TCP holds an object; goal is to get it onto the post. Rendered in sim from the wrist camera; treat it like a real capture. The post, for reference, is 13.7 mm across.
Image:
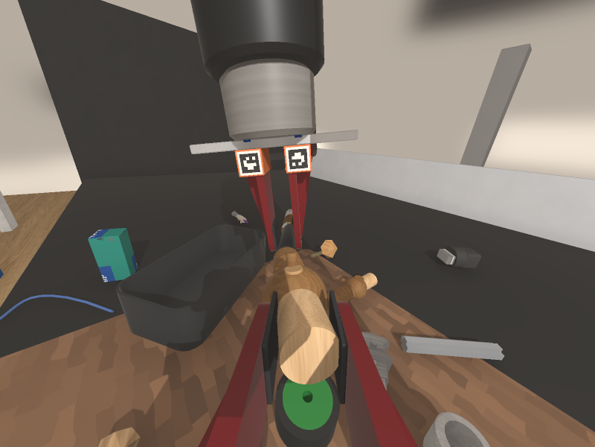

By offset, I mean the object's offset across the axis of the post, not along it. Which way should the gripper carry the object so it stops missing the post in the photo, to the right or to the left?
It should carry it to the left.

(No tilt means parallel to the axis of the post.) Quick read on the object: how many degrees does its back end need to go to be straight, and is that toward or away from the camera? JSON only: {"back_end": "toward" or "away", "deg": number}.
{"back_end": "away", "deg": 9}

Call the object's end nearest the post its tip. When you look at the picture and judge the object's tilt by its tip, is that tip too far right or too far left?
The tip is too far left.
